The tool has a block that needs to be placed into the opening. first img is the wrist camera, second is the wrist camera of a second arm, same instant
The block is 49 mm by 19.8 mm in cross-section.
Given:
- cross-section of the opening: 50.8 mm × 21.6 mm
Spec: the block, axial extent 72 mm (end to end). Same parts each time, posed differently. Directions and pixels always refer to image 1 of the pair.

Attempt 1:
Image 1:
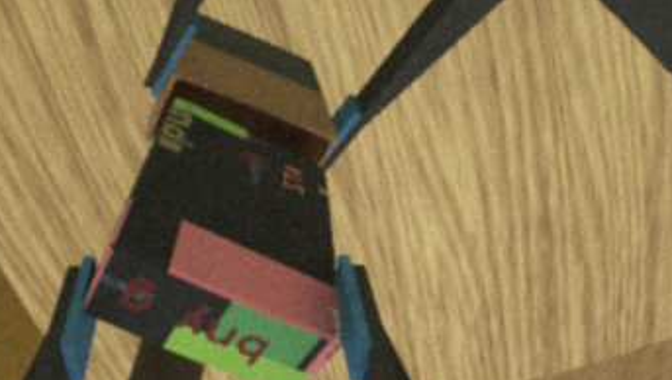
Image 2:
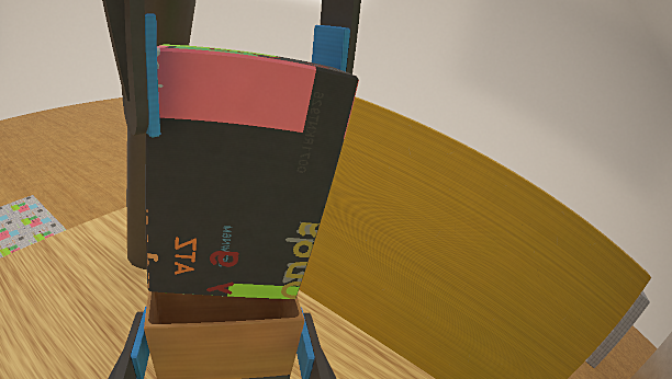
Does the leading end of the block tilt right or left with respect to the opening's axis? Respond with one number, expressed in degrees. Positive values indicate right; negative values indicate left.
+5
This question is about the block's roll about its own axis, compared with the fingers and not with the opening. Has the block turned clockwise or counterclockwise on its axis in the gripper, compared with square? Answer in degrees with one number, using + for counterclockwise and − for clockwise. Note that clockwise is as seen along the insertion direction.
-26
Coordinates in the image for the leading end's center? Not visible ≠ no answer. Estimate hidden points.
(237, 159)
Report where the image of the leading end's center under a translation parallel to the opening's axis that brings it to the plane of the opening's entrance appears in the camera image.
(237, 148)

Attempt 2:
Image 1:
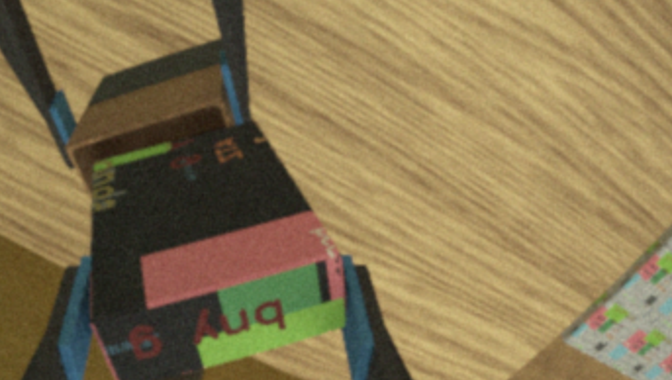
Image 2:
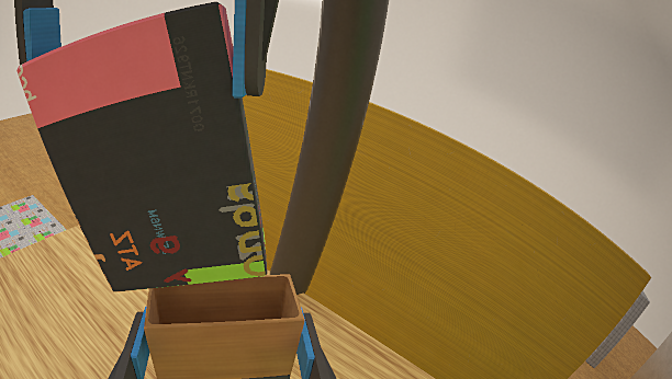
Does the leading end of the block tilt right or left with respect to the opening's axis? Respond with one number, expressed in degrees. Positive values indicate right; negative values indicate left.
-10
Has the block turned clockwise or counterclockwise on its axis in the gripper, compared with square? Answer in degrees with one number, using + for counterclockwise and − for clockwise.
+11
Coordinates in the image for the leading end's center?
(181, 170)
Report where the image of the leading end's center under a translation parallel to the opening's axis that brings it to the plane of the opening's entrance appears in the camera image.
(185, 146)

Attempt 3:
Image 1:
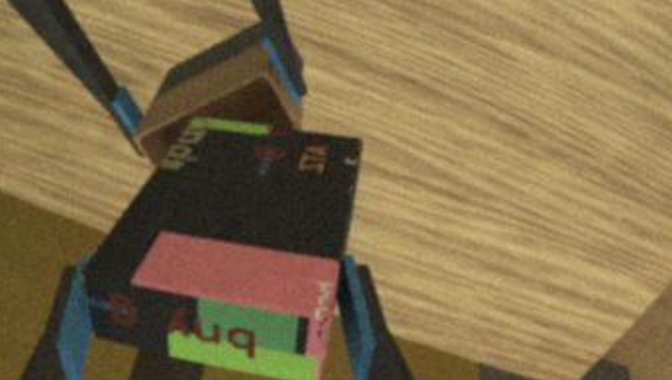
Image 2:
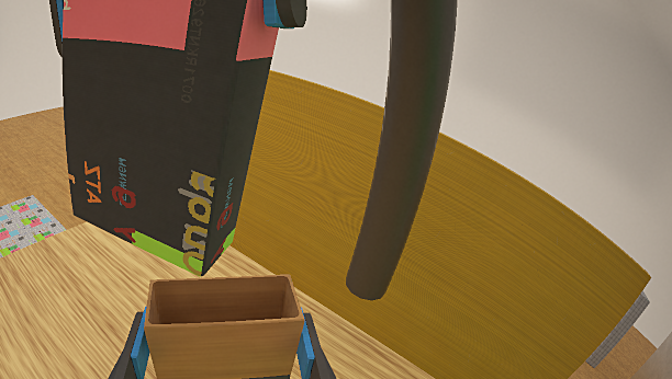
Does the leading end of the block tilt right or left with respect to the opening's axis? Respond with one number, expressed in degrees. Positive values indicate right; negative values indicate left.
+9
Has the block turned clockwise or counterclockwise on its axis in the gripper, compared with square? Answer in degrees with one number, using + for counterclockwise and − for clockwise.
0
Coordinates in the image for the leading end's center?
(275, 156)
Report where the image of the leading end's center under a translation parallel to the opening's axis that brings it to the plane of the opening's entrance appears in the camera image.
(279, 115)

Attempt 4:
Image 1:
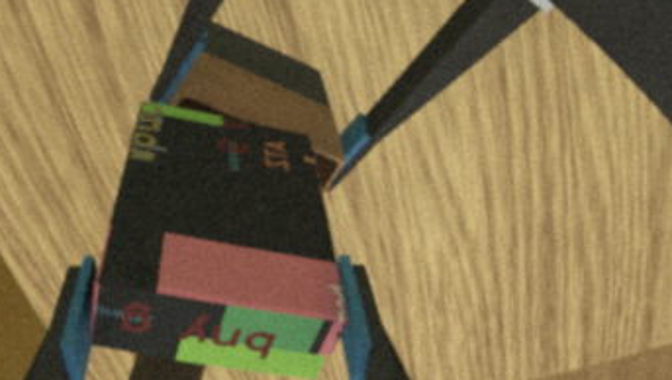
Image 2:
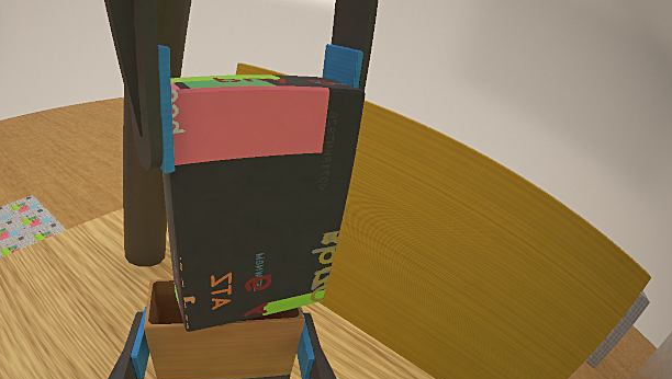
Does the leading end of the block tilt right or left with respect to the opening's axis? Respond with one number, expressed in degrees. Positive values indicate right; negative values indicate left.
-1
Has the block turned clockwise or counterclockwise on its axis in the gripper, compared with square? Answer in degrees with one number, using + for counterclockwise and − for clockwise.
-13
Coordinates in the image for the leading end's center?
(220, 146)
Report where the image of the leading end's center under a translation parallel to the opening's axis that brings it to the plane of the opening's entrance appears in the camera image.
(220, 145)
